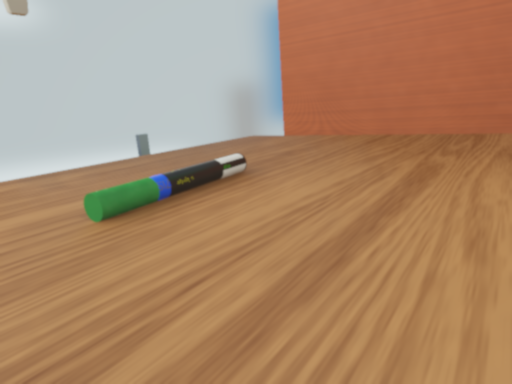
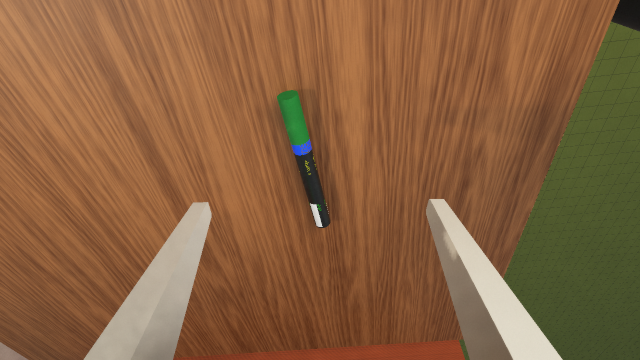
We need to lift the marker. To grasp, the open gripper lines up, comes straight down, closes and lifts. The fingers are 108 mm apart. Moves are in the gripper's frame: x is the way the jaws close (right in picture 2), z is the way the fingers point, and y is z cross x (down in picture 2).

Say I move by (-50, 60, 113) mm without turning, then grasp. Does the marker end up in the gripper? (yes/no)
yes

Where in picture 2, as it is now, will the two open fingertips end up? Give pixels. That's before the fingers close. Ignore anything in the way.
(200, 168) and (323, 167)

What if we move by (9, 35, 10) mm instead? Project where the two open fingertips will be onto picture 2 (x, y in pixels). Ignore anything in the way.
(242, 238) and (425, 235)

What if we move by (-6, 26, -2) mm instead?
(207, 245) and (406, 242)
